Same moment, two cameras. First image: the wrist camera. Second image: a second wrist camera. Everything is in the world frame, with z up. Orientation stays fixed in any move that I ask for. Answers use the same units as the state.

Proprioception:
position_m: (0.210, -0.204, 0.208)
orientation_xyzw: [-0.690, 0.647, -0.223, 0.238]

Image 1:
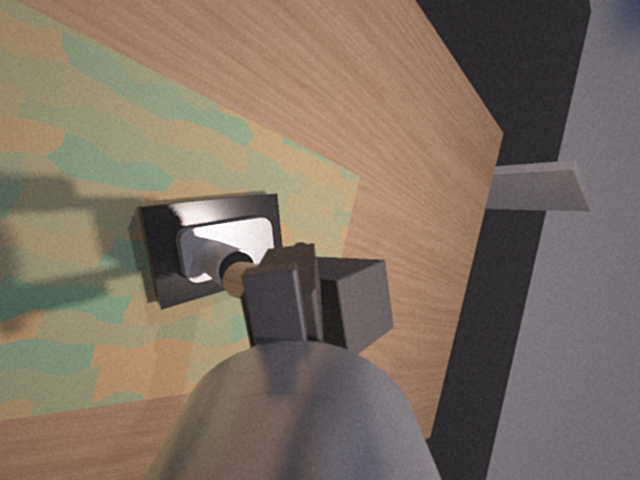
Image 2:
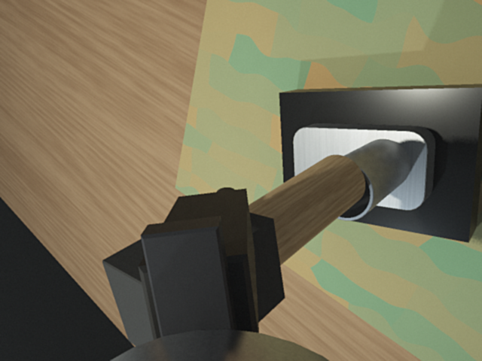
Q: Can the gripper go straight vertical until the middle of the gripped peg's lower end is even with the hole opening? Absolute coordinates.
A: (0.210, -0.204, 0.206)

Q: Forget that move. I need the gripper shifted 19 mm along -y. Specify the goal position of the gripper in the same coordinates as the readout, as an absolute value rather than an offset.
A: (0.210, -0.223, 0.208)
